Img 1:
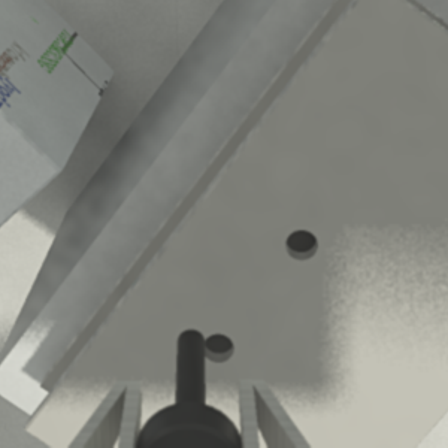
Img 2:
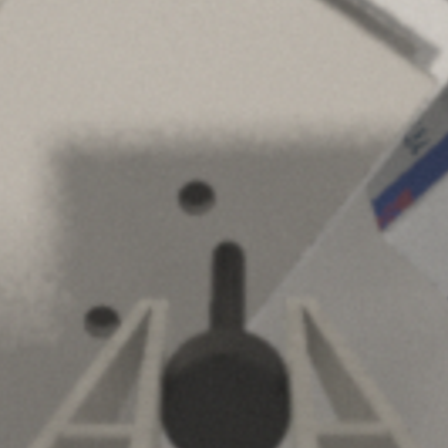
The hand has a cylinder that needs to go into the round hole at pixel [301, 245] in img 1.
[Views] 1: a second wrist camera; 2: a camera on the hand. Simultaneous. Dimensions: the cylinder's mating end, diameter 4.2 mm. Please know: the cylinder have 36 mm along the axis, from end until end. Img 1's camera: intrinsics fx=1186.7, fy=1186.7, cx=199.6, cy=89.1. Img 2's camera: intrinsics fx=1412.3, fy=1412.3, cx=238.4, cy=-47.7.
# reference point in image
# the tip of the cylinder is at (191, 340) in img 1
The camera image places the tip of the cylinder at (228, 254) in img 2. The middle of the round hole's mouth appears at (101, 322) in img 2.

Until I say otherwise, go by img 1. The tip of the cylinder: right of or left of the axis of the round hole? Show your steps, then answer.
Tip at (191, 340), round hole at (301, 245)
Gap along the axis ≈ 6.8 mm
Pushed straight in, it lands at (193, 320)
Its miss has a component of 105.8 px left
Scale that way ≈ 6.58 px/mm
Offset = 105.8 / 6.58 = 16.1 mm
So: Left
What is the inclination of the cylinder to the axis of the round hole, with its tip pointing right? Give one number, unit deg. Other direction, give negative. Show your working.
Tip at (191, 340)
20 mm back along its center line: (190, 408)
If it were straight, that would be at (182, 407)
The difference has a component of 7.6 px right
At about 7.58 px/mm, that's 7.6 / 7.58 = 1.0 mm
Its tail end leans asin(1.0 / 20) = 3° that way, so its tip points left
So: -3
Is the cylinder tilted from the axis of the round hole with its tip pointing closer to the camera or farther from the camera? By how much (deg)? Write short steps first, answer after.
Tip at (191, 340)
20 mm back along its center line: (190, 408)
If it were straight, that would be at (182, 407)
The difference has a component of 0.0 px farther from the camera
At about 6.87 px/mm, that's 0.0 / 6.87 = 0.0 mm
Its tail end leans asin(0.0 / 20) = 0° that way
So: 0°
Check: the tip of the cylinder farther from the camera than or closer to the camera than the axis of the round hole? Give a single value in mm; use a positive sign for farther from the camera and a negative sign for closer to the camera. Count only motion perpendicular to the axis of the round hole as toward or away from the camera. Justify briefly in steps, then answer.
Img 1: tip at (191, 340), round hole at (301, 245)
Img 2: tip at (228, 254), round hole at (101, 322)
Let g be the gap along the axis, d the offset away from img 1's camera, and s the offset to the right in img 1
s ≈ -16.1 mm
In img 1 it looks 12.6 mm out along the axis: 0.37 g + 0.92 d + 0.11 s = 12.6
In img 2 it looks -9.2 mm out along the axis: 0.48 g - 0.87 d + 0.08 s = -9.2
Solving: g = 6.8 mm, d = 12.9 mm
So: 12.9
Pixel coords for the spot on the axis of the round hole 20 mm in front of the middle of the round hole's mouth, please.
(306, 299)
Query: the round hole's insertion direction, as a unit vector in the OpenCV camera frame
[0.05, -0.24, 0.97]
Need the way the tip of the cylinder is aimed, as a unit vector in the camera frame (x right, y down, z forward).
[0.00, -0.24, 0.97]
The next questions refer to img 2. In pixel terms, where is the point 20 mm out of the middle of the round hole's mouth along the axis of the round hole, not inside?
(94, 406)
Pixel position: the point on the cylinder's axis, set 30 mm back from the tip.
(226, 383)
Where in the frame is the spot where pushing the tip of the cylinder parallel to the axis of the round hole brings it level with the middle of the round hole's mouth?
(226, 230)
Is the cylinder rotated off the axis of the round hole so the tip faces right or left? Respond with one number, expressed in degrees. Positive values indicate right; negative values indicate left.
3
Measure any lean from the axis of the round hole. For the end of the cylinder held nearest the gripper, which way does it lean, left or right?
left
